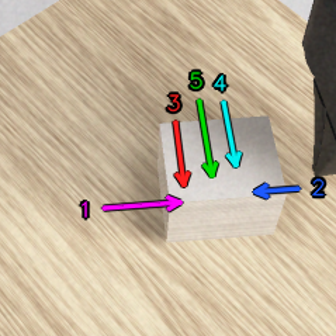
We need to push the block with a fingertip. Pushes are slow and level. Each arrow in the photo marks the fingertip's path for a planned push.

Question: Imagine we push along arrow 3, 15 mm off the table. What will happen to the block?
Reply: It slides, and turns counterclockwise by about 30° (seen from above).
